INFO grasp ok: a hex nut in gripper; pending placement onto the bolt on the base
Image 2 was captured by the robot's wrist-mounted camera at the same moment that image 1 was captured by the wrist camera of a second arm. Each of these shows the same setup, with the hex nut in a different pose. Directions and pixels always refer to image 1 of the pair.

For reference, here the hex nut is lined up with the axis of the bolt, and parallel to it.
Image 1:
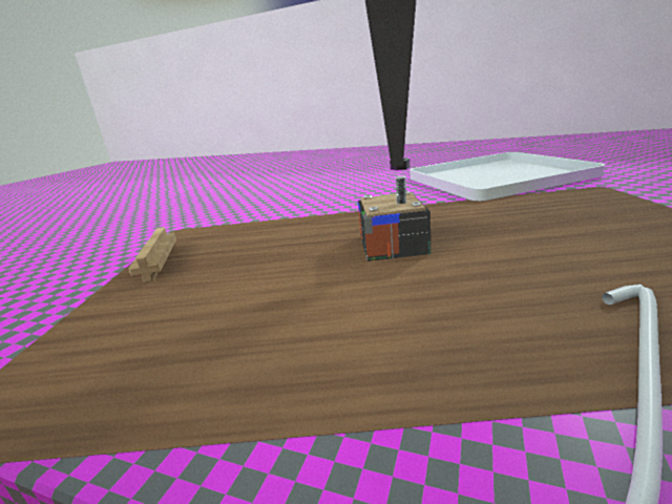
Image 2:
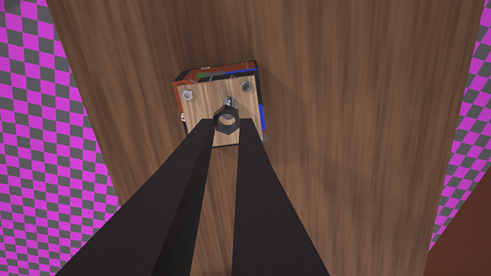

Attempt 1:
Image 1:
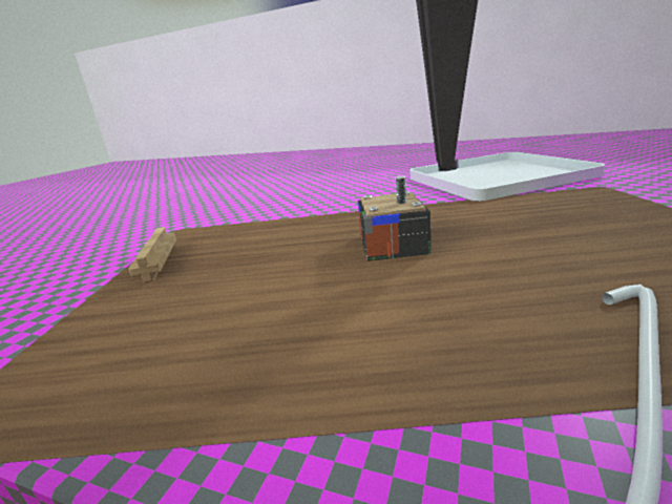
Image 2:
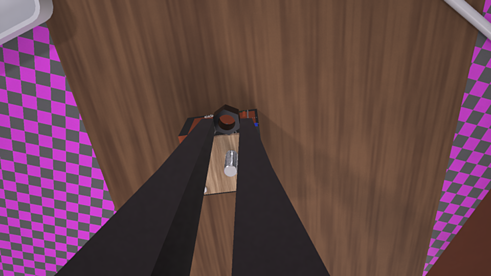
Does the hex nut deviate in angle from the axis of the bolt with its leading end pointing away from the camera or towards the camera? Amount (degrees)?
towards, 2 deg
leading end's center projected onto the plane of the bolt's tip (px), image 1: (448, 172)
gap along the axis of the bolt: 2.2 mm
